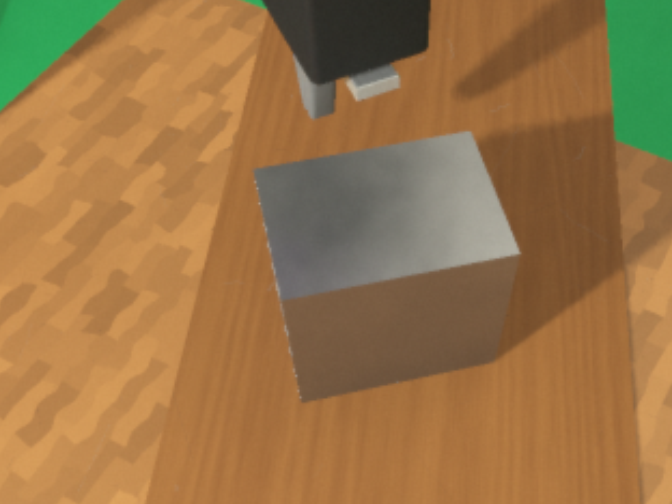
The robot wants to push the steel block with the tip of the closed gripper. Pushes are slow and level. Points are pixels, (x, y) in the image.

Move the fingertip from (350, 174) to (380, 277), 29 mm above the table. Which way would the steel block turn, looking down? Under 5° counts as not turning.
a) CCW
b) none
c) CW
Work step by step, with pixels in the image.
In the image, it goes mostly down.
The center of mass is at (382, 272). Projected to the push's height, it's at (382, 287).
The push's line passes through the center of mass.
Pushing down, through the center of mass, slides it with almost no turn.
Answer: b
